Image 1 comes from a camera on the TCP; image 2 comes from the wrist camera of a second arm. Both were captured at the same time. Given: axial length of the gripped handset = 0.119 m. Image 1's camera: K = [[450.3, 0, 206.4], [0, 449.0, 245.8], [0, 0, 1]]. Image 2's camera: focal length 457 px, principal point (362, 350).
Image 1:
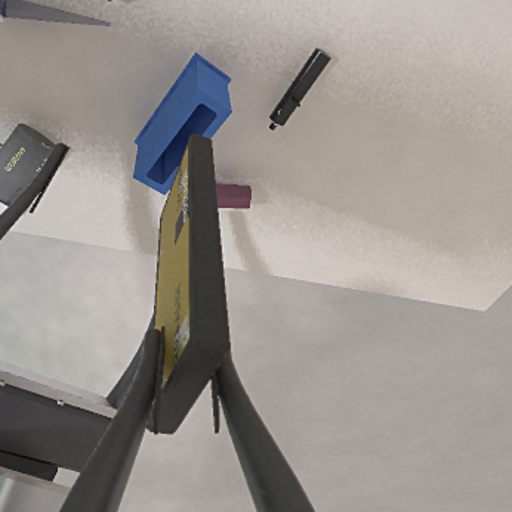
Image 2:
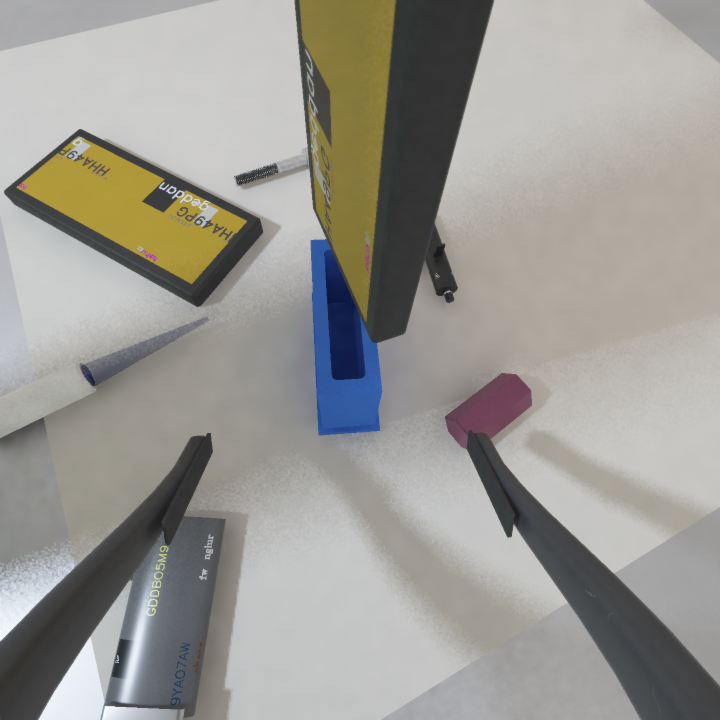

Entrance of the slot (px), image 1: (180, 146)
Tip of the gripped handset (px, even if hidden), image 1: (184, 180)
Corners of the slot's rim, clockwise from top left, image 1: (200, 102), (218, 114), (162, 185), (145, 175)
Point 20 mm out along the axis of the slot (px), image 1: (179, 166)
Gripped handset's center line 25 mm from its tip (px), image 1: (184, 210)
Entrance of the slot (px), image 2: (343, 309)
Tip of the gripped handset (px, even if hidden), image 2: (356, 267)
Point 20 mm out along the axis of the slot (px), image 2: (343, 279)
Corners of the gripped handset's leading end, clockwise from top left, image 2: (317, 210), (340, 204), (400, 332), (375, 341)
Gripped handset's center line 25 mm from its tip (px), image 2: (358, 210)
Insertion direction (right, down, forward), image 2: [-0.03, 0.42, 0.91]
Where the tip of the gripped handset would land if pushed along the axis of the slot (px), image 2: (354, 312)
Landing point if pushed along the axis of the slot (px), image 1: (184, 152)

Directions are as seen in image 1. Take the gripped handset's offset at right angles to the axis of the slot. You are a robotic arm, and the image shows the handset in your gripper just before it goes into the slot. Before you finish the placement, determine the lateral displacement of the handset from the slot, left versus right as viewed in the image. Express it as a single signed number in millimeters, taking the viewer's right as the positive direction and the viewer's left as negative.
+2 mm

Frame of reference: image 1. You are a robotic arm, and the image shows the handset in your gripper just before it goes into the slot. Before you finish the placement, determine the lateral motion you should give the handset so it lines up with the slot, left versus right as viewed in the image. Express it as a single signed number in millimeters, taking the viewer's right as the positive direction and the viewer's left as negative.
-2 mm

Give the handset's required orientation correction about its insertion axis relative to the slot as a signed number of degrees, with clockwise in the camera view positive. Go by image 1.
16°

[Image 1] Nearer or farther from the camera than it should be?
farther

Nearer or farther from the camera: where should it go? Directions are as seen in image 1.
nearer

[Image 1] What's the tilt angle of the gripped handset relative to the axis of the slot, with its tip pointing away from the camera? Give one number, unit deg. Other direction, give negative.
0

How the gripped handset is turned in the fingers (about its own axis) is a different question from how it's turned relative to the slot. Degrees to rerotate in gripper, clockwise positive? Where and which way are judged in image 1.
-18°

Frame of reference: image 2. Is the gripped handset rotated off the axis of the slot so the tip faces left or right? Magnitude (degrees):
0°
